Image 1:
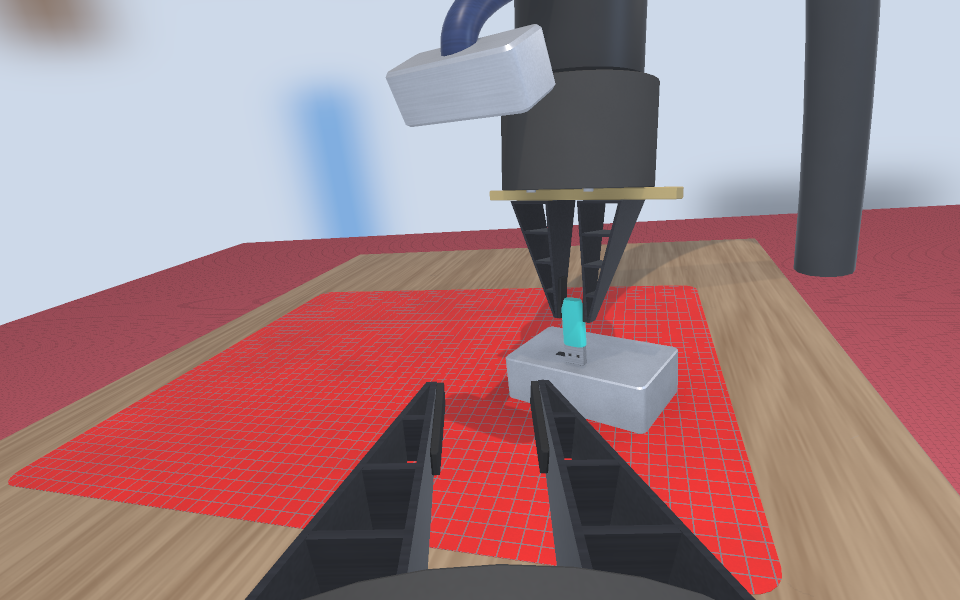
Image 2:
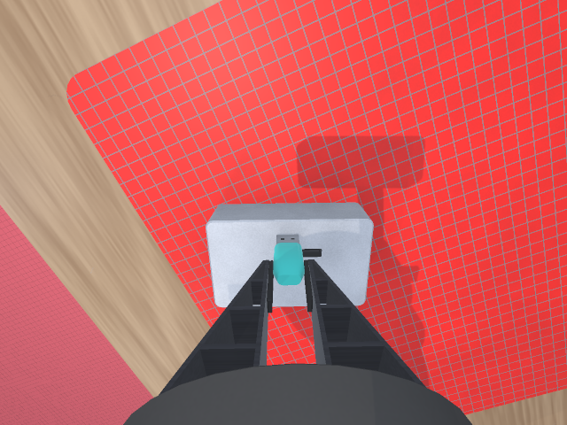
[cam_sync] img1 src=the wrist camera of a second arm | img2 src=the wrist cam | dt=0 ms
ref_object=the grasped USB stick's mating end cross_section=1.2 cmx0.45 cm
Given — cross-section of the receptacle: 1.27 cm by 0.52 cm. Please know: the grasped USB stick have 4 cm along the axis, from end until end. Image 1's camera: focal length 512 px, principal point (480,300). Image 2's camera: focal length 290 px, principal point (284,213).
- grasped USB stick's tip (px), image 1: (576,362)
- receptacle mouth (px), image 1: (565,354)
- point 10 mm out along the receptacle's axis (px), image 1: (565,340)
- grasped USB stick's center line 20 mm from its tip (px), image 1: (574,331)
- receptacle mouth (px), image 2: (310,253)
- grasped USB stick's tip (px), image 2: (287,238)
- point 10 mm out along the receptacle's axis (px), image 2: (312,262)
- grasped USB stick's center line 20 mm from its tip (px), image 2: (288,256)
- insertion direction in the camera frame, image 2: [-0.01, -0.36, 0.93]
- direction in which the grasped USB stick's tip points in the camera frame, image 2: [-0.01, -0.36, 0.93]
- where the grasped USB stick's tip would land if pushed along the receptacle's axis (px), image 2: (287,236)
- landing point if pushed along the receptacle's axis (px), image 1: (576,365)
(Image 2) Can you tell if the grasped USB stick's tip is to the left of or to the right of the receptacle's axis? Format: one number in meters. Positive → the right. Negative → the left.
-0.0117
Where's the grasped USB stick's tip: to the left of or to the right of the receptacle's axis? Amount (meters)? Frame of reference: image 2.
0.0117 m left
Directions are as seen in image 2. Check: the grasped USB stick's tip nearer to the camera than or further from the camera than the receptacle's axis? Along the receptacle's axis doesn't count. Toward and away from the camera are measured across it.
nearer
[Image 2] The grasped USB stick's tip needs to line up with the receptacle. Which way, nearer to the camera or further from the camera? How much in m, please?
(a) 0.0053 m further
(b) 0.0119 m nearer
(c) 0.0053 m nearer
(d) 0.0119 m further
d
